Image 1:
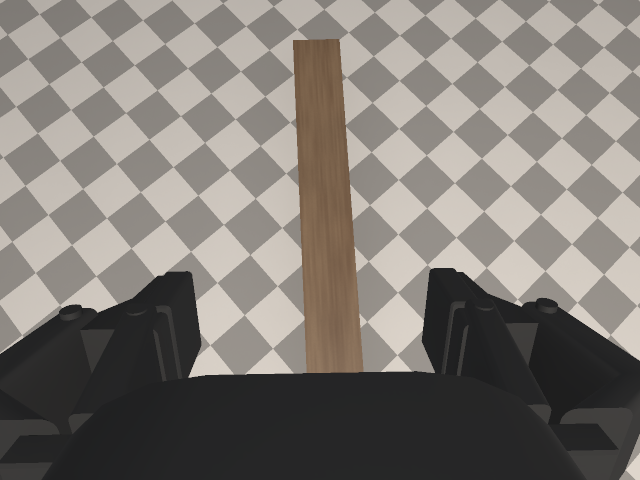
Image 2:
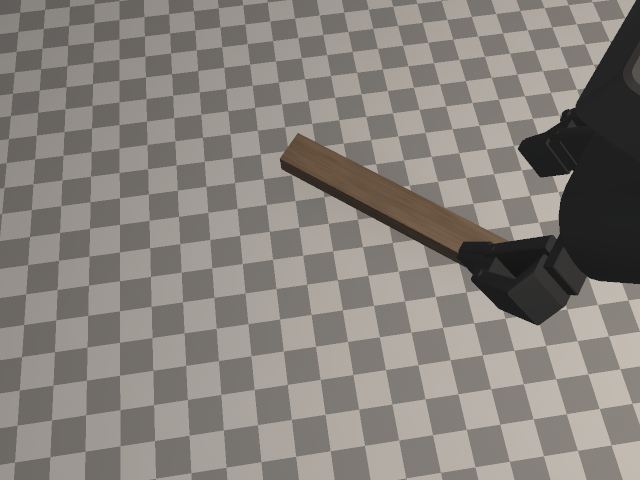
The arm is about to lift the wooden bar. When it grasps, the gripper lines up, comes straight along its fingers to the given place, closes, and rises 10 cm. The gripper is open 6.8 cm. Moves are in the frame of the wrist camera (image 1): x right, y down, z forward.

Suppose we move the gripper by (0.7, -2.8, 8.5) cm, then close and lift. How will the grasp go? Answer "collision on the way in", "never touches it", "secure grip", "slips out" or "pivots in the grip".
secure grip
